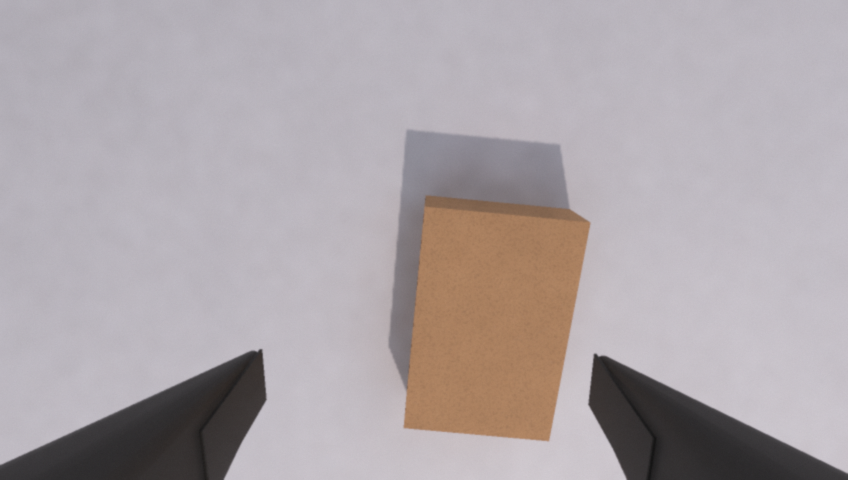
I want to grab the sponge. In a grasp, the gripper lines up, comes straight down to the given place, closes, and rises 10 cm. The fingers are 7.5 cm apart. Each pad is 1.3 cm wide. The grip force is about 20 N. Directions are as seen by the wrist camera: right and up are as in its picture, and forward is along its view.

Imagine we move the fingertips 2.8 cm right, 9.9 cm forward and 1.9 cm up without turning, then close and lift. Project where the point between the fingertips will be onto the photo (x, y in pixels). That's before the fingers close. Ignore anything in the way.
(489, 268)

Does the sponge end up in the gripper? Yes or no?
Yes

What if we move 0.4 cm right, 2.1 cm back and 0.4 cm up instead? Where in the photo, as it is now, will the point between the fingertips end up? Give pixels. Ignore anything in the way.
(451, 387)
